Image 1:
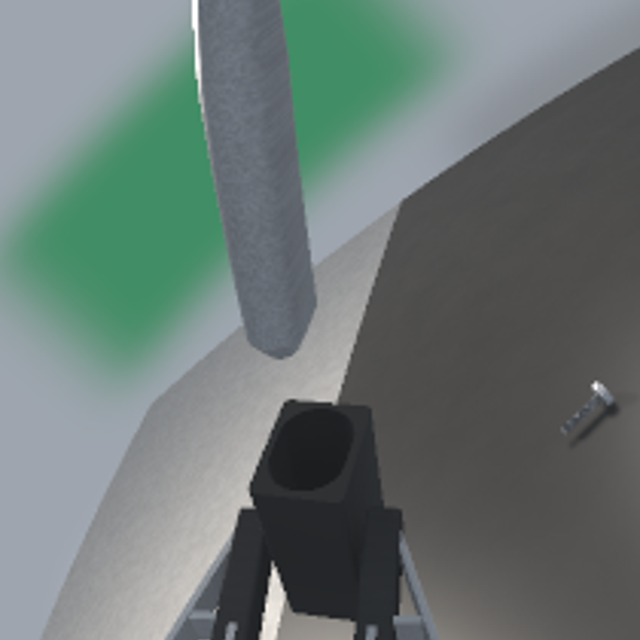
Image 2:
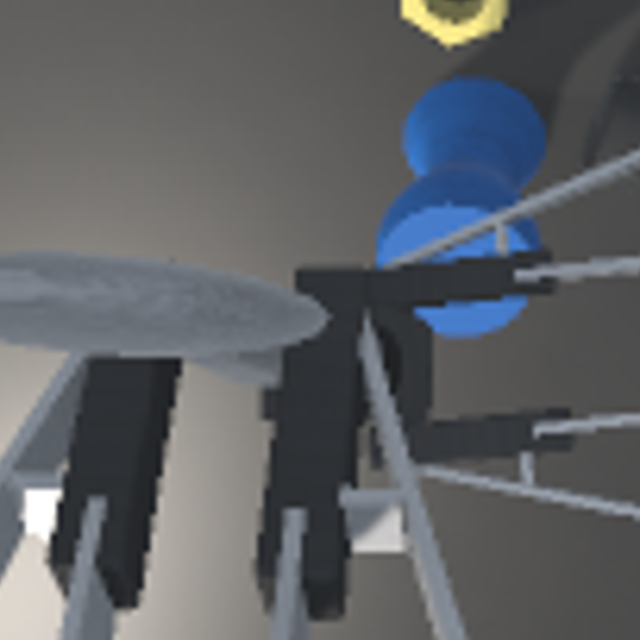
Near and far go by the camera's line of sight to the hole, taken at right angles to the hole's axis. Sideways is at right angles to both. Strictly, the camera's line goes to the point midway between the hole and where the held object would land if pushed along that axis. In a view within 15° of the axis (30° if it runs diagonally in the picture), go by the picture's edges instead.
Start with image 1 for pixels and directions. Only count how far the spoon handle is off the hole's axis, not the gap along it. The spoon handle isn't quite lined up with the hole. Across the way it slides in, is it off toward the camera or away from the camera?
toward
